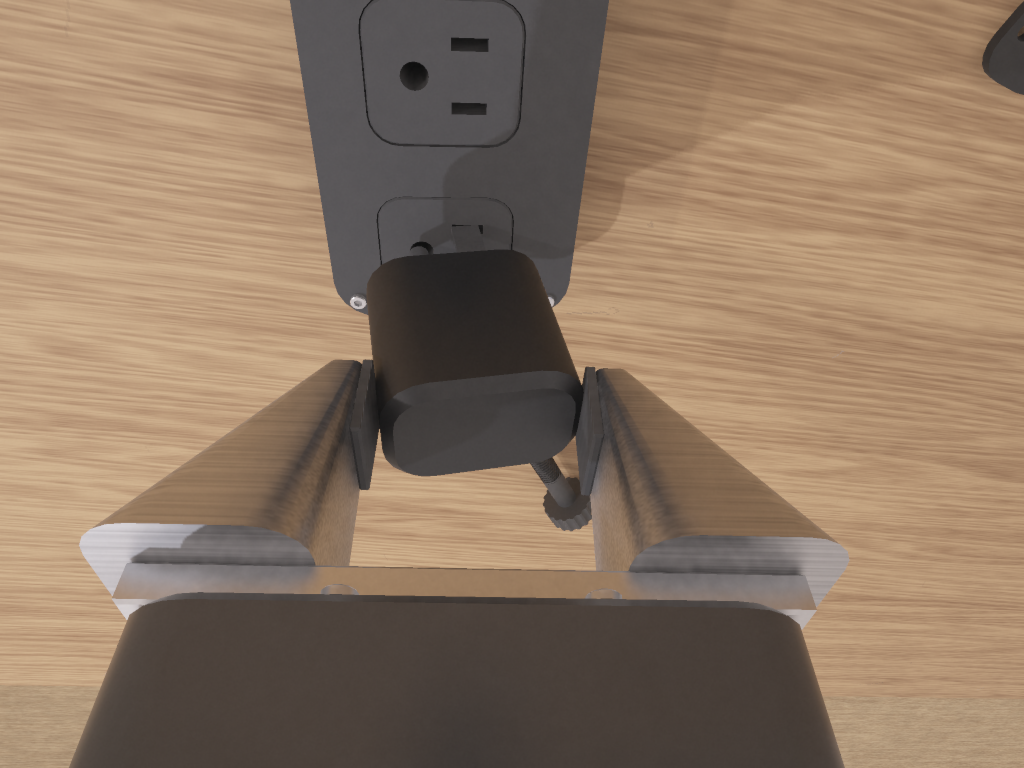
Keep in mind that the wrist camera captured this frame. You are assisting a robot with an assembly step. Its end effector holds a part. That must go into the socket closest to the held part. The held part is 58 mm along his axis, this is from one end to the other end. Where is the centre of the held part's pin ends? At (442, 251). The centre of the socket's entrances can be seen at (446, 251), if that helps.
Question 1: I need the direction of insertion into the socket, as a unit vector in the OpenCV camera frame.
[-0.07, -0.71, 0.70]
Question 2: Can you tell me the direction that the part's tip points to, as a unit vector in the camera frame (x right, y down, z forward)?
[-0.20, -0.71, 0.68]
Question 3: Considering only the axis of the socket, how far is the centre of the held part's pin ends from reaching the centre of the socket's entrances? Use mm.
2 mm
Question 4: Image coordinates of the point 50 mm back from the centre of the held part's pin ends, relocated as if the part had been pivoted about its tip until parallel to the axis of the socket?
(442, 405)
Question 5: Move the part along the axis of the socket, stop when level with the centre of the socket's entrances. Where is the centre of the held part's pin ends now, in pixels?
(442, 246)
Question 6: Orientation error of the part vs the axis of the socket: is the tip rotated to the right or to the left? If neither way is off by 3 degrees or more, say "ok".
left
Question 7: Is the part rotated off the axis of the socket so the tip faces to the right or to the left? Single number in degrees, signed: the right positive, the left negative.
-8
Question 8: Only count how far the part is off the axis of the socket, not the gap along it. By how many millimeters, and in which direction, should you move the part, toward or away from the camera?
1 mm away from the camera
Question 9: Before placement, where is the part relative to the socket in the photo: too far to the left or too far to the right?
It's too far to the left.
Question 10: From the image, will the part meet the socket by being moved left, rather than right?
No
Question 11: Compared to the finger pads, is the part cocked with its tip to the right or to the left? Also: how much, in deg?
left, 11 degrees
